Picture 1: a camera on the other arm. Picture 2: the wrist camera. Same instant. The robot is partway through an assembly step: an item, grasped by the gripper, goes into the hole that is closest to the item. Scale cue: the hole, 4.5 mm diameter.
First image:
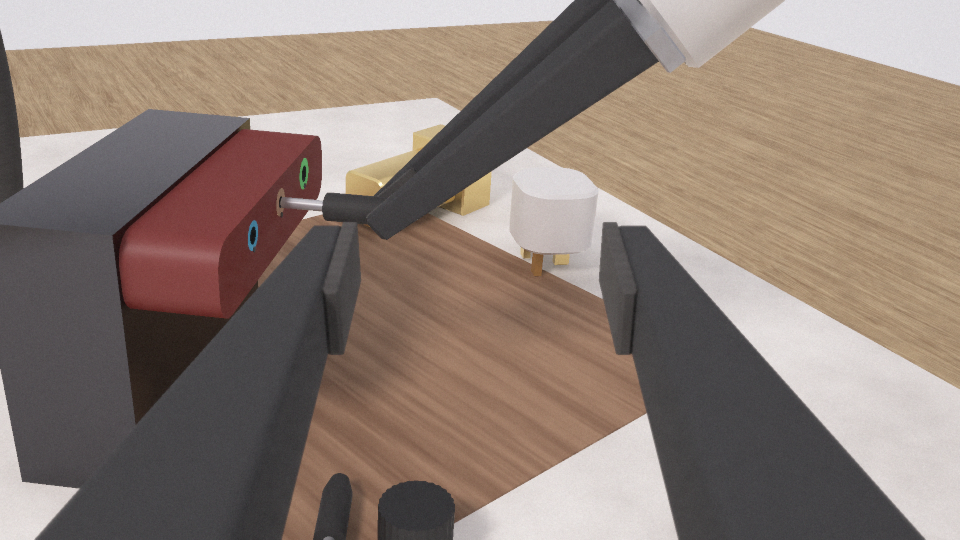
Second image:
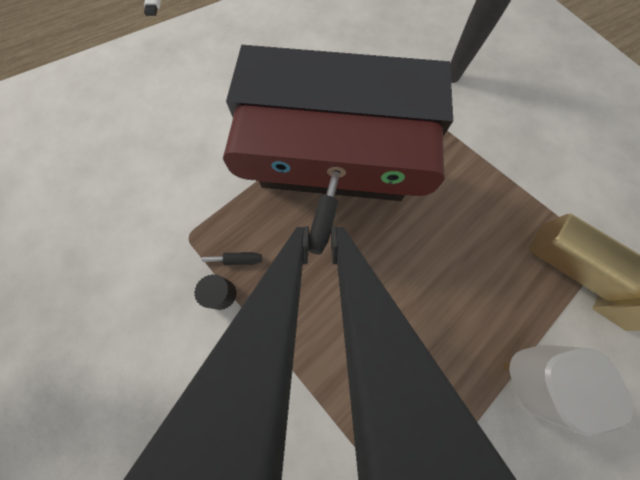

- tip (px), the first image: (281, 202)
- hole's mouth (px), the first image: (280, 202)
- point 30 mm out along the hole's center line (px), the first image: (361, 209)
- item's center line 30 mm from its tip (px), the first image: (359, 209)
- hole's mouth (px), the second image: (336, 172)
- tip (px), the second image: (336, 172)
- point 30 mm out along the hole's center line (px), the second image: (331, 222)
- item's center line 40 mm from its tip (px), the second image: (318, 238)
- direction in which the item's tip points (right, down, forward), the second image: [0.24, -0.90, 0.36]
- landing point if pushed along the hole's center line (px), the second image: (336, 172)
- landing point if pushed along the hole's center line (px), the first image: (280, 202)
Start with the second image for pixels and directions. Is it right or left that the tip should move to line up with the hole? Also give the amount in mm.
0 mm
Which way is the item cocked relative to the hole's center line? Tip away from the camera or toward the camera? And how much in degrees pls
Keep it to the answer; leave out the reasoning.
away, 4°
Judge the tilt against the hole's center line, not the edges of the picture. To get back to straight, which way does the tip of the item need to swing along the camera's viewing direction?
Toward the camera
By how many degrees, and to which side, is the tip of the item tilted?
8° to the right
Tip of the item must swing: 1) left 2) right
1
